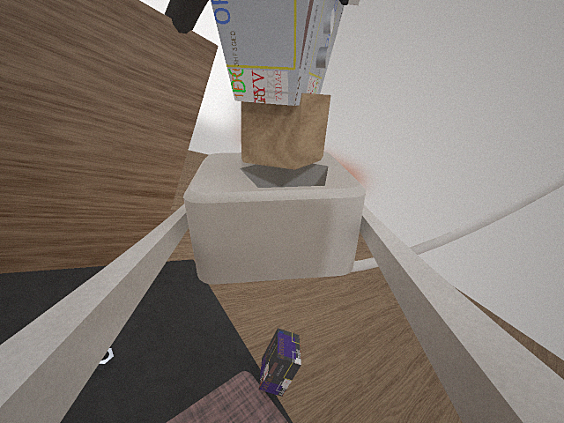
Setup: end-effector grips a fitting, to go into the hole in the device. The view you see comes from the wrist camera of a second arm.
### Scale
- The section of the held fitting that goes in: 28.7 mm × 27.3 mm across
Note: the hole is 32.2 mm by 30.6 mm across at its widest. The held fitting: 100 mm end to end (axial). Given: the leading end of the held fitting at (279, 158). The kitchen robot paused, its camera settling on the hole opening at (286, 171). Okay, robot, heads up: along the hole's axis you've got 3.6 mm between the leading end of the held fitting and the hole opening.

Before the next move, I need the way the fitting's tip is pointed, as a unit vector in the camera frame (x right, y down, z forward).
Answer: [-0.06, 0.91, 0.42]

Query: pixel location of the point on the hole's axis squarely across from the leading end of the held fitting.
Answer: (286, 161)

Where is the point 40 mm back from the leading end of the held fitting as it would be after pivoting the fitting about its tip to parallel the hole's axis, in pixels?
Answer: (280, 16)

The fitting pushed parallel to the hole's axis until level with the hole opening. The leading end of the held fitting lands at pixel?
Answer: (279, 168)

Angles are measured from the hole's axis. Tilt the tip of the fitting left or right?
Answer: Right

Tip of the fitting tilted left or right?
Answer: Left

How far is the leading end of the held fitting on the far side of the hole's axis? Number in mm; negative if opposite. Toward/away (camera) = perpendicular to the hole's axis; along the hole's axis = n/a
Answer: 3.7

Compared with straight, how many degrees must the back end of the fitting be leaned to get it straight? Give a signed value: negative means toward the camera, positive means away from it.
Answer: -3°

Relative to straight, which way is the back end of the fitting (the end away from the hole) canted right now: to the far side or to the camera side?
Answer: Far side

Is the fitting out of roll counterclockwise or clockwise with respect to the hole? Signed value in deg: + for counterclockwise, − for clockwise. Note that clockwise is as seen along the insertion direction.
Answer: -23
